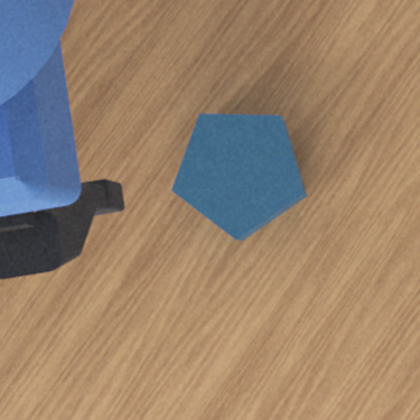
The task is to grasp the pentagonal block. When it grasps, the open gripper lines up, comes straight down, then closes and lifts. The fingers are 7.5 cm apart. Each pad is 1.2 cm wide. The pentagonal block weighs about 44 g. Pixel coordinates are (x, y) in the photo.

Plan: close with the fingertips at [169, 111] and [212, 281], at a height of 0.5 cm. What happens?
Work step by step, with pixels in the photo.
Way in: clear.
The fingers overlap it by 2.0 cm from their tips.
They meet a corner or a slope.
That's too steep for friction to hold.
Answer: It slips out as the fingers close.
